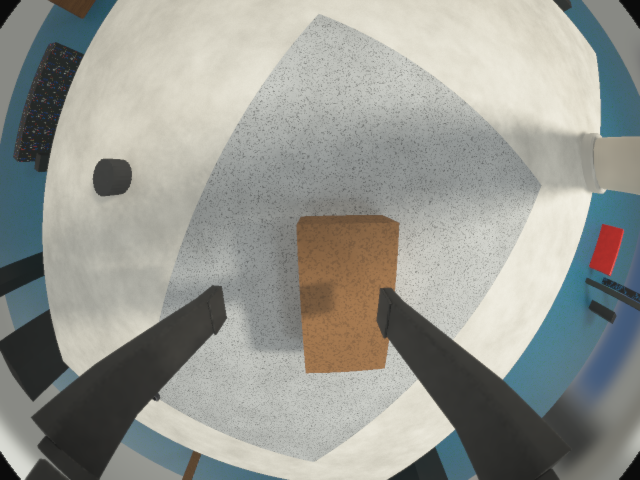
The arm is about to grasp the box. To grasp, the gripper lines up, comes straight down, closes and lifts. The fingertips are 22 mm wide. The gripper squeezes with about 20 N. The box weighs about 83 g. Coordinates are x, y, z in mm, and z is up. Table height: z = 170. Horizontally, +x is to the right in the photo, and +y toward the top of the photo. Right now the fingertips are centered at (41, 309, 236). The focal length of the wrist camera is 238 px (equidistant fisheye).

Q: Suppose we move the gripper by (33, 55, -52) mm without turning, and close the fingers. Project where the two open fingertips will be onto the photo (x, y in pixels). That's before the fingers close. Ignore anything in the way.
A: (286, 202) and (407, 204)

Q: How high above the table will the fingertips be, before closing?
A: 14 mm

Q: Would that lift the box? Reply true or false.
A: false

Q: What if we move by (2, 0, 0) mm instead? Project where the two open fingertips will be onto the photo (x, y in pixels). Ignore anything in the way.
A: (228, 302) and (381, 304)

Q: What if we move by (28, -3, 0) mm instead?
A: (269, 309) and (419, 306)
